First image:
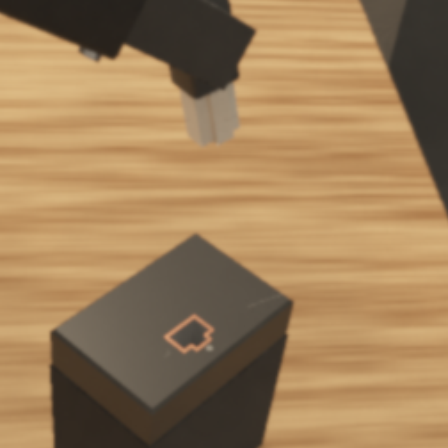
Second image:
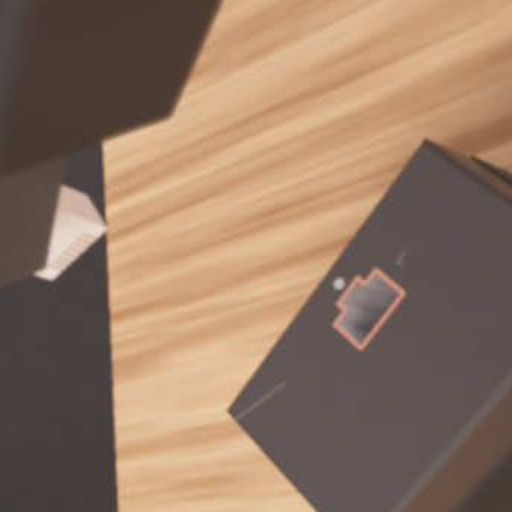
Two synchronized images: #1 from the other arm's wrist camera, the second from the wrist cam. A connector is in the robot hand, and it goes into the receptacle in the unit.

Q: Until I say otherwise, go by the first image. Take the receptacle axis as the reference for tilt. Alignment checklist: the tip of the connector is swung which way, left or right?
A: right
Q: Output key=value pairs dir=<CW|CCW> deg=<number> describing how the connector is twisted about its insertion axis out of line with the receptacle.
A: dir=CW deg=13
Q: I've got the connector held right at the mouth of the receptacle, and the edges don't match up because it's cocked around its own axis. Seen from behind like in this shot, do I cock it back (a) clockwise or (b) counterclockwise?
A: b
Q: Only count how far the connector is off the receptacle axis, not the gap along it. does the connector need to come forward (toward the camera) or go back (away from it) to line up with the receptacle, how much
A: forward, 1.4 mm
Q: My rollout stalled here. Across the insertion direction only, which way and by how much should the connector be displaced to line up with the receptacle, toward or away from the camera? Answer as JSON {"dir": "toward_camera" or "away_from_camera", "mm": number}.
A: {"dir": "toward_camera", "mm": 1.4}
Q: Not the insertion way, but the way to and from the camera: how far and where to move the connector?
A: 1.4 mm closer to the camera
